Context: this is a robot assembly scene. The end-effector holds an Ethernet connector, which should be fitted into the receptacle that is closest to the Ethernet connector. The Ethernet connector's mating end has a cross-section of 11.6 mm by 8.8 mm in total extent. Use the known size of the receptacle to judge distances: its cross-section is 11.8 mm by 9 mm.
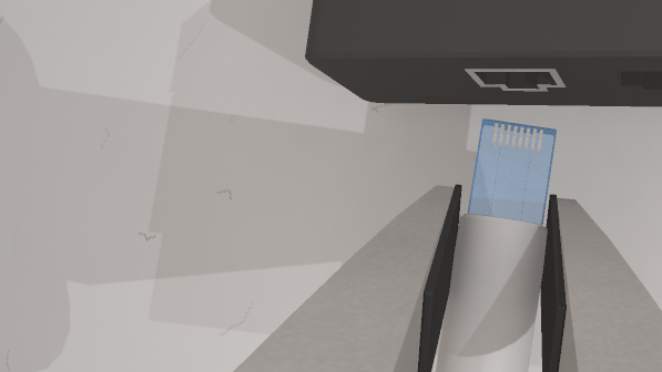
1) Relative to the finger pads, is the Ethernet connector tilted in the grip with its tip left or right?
Right

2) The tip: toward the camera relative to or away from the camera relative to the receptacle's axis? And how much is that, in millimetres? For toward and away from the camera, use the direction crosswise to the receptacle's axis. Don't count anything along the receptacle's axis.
Away, 3 mm

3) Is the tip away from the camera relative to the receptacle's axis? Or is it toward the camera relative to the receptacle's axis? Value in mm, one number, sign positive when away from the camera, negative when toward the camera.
3

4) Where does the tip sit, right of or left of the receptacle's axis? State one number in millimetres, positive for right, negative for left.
1

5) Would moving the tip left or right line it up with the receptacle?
Left

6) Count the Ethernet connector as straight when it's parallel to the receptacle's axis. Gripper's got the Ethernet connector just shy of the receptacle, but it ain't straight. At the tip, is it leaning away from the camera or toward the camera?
Toward

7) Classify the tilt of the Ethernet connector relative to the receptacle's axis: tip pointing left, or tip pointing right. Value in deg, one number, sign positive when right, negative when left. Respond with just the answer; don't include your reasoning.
4

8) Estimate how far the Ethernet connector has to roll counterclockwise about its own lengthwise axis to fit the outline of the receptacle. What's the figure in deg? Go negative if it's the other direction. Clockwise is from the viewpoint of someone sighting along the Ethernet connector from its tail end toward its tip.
15

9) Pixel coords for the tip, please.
[519, 127]

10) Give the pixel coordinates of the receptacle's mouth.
[516, 78]

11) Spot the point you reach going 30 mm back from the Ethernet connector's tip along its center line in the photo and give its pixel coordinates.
[489, 317]

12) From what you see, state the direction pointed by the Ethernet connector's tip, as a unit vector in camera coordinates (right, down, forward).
[0.16, -0.98, 0.13]

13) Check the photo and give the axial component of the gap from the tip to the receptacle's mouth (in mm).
7 mm

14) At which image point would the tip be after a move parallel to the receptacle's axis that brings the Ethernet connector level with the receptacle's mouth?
[522, 85]

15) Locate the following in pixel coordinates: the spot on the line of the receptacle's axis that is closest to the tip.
[512, 121]
